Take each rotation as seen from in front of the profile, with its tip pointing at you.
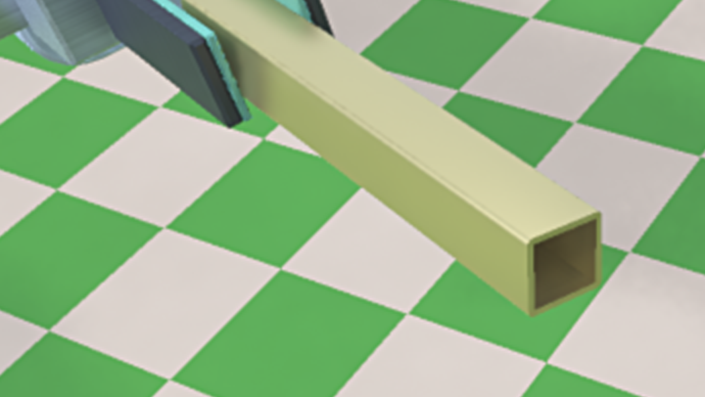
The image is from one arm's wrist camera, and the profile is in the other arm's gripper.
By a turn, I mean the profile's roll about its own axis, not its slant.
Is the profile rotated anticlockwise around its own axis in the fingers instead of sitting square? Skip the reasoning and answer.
no
